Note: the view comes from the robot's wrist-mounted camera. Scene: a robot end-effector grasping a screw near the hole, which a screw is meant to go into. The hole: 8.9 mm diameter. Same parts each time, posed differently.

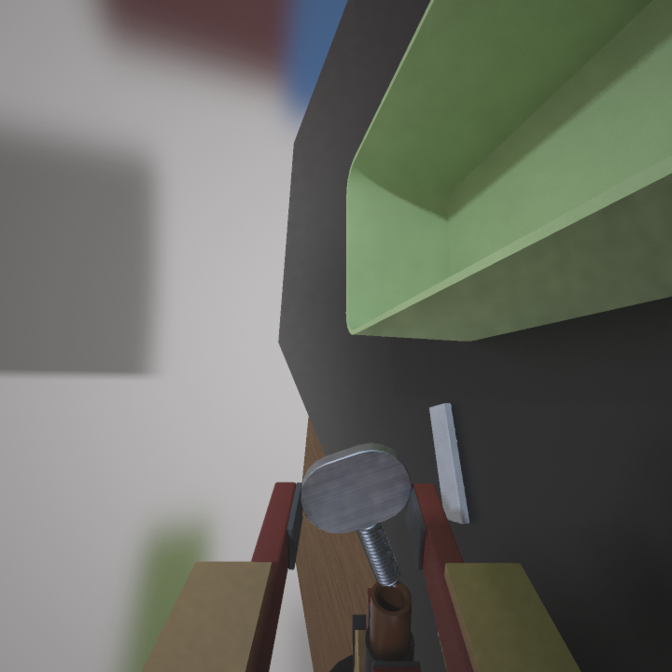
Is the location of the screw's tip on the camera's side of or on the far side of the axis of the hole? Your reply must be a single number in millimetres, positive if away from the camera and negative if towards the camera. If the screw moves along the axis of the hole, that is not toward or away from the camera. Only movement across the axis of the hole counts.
3
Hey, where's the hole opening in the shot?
[391, 595]

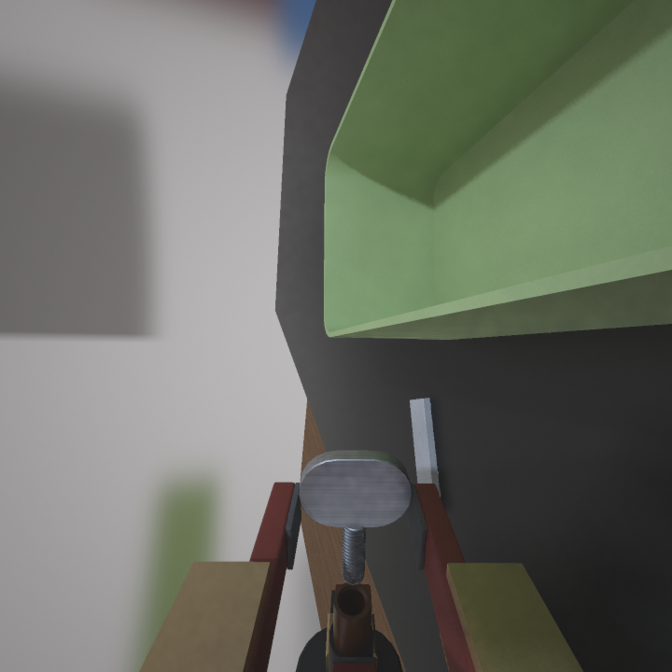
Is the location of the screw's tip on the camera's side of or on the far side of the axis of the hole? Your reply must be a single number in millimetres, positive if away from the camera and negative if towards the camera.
0
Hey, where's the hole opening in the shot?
[352, 599]

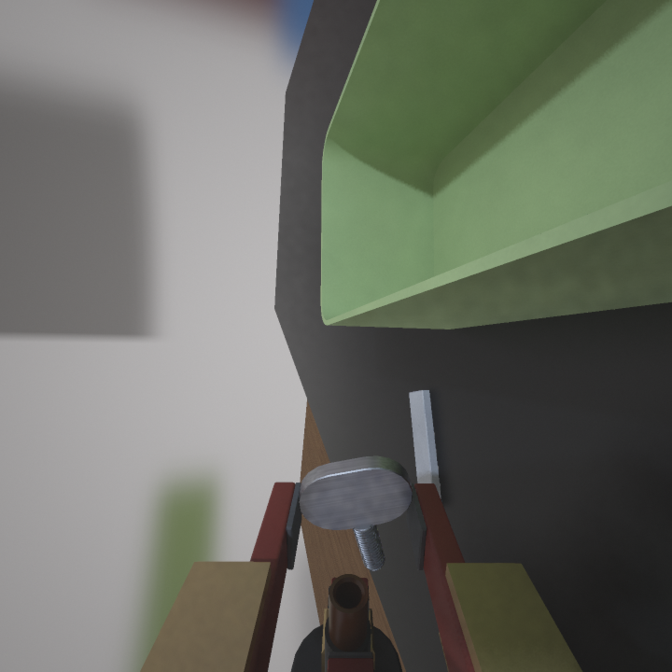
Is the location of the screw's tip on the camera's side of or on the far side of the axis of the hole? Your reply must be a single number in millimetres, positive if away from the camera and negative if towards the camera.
8
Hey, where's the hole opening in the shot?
[348, 592]

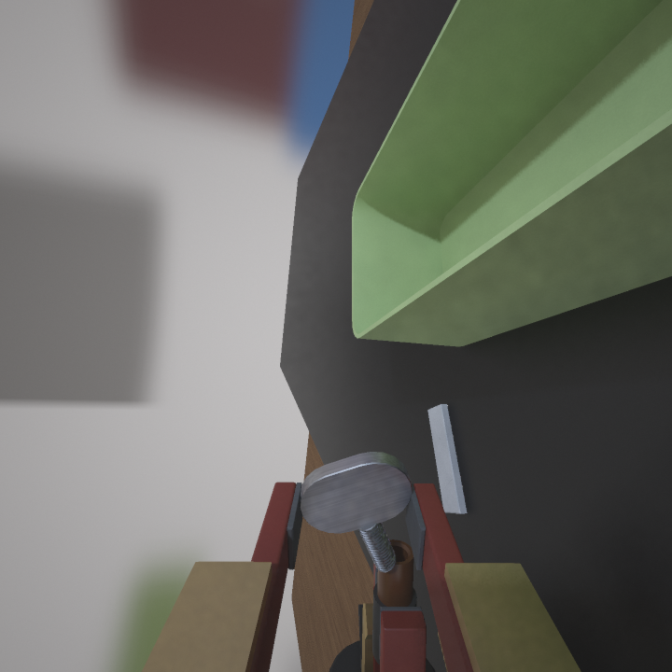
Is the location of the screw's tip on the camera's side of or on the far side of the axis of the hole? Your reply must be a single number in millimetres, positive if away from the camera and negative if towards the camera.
-8
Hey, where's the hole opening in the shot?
[395, 551]
